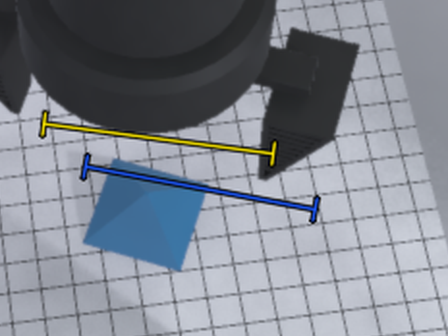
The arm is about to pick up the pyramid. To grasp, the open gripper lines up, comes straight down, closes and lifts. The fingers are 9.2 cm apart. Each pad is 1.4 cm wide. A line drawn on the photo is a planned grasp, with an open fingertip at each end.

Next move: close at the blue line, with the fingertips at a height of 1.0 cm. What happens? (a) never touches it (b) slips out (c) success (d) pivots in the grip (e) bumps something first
b
